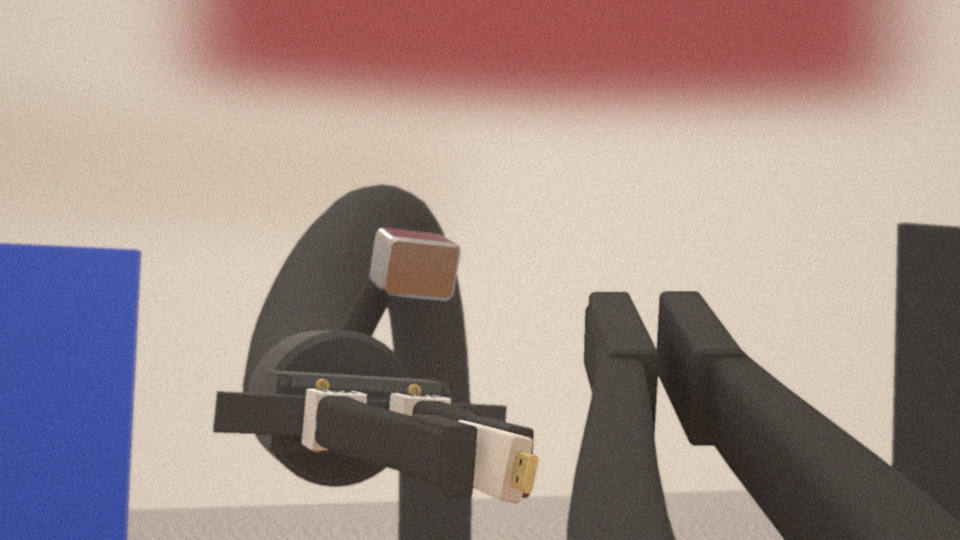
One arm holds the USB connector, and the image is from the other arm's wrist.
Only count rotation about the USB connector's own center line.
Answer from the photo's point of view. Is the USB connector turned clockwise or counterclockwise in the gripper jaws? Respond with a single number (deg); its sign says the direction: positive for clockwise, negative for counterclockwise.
9.0
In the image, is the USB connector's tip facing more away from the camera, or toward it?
toward
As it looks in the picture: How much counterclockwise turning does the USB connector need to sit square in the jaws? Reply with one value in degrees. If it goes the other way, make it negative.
9.0
